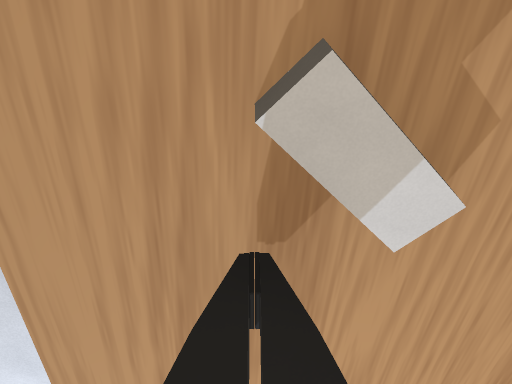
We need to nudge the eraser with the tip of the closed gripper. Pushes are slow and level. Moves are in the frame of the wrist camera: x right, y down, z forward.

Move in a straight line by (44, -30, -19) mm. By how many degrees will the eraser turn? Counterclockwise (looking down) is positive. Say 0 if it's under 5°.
45

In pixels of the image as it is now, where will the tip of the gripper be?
(416, 172)

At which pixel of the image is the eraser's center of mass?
(362, 156)
